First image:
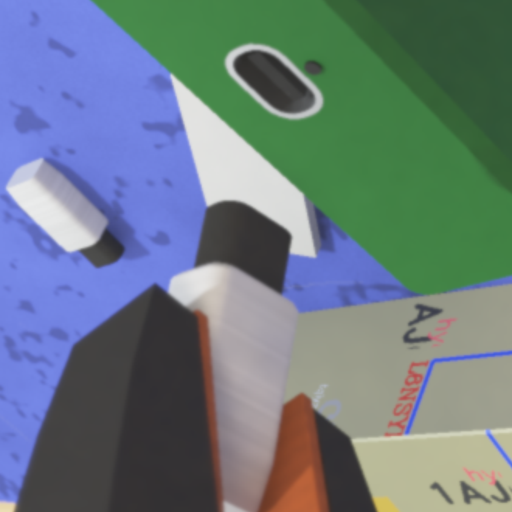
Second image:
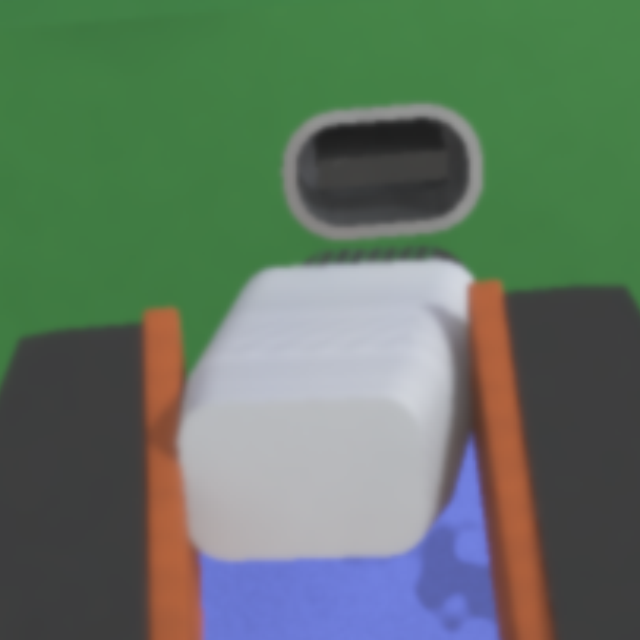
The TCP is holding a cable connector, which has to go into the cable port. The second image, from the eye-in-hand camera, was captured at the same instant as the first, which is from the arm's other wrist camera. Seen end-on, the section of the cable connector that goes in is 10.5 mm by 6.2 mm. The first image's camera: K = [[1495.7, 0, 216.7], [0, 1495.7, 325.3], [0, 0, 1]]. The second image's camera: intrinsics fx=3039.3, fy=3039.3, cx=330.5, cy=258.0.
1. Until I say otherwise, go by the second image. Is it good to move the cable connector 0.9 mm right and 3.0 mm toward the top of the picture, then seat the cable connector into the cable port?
No. Tilt the cable connector's tail end 9° right, pivoting on its tip. Then make that move, and push it straight in.
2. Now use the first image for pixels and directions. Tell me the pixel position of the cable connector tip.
(249,222)
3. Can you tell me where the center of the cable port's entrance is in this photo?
(274,82)
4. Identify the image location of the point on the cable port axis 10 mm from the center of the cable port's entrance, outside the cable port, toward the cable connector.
(250,148)
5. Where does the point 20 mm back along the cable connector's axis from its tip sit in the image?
(217,391)
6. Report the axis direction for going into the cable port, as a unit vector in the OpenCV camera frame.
[0.29, -0.83, 0.48]
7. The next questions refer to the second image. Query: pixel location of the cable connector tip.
(382,299)
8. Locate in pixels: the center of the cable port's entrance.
(382,172)
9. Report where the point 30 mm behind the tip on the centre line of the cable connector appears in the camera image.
(309,464)
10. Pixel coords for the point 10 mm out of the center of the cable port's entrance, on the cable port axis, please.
(389,206)
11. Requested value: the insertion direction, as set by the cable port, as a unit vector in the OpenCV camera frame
[-0.02, -0.24, 0.97]
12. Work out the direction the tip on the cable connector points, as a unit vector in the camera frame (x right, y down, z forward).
[0.13, -0.25, 0.96]
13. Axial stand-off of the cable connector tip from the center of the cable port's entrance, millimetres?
20.7 mm
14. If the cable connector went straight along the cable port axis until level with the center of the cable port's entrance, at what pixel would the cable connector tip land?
(369,218)
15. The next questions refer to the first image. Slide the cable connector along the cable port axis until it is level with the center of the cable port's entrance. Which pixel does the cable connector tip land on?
(299,80)
